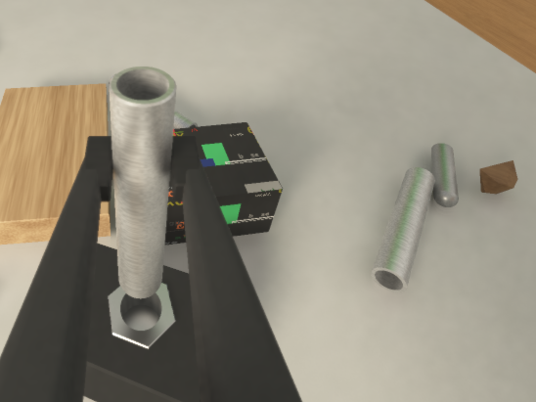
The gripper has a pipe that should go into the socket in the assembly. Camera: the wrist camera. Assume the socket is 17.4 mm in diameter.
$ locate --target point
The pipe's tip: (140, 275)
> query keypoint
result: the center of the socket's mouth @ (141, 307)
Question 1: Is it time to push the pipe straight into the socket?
Yes. It's lined up and straight, so guide it straight in.
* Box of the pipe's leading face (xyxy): [118, 255, 162, 298]
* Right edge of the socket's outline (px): (161, 307)
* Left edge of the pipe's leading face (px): (118, 275)
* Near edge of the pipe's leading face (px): (140, 298)
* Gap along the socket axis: 25.6 mm
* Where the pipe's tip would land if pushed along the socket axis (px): (140, 307)
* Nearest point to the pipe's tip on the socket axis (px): (141, 275)
